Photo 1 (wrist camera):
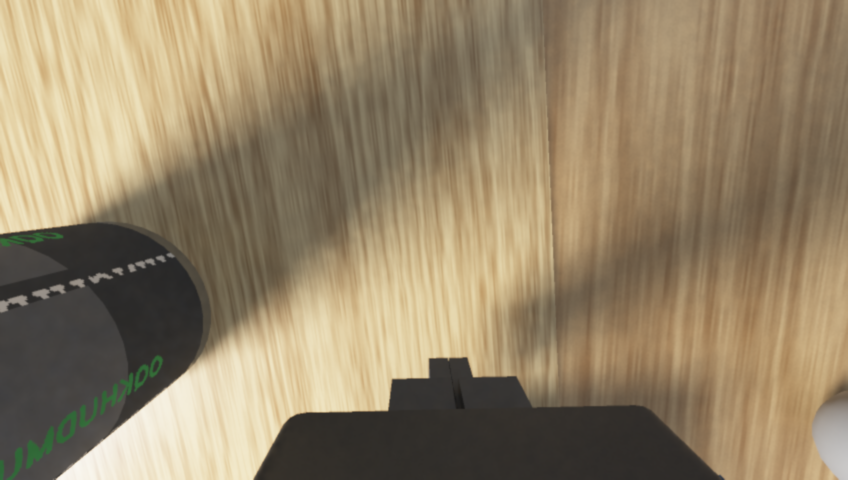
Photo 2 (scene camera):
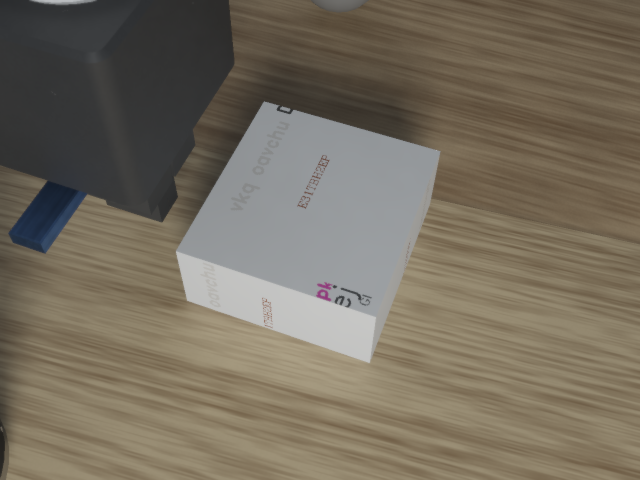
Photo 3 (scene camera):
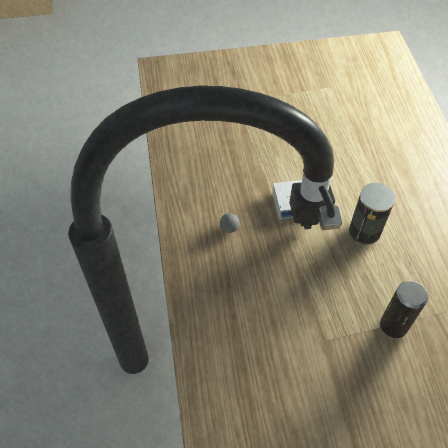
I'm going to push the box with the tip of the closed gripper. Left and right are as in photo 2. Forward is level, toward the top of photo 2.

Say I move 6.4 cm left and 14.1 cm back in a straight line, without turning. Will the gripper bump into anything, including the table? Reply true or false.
true
